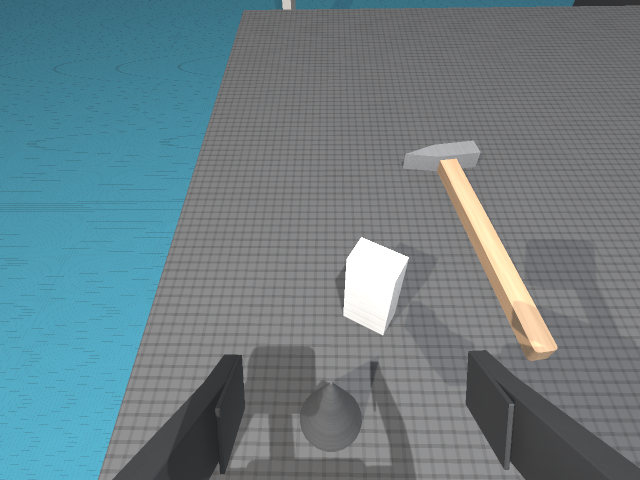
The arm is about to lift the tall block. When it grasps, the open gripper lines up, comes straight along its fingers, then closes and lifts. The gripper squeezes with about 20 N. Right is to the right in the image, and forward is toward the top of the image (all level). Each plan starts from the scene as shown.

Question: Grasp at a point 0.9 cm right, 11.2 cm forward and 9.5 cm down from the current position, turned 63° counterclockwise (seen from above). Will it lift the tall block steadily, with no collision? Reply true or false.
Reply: false

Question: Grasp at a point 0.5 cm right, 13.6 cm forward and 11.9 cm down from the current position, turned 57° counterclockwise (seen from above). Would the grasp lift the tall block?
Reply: Yes

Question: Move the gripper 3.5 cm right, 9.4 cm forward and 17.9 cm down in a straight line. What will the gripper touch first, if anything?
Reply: The cone
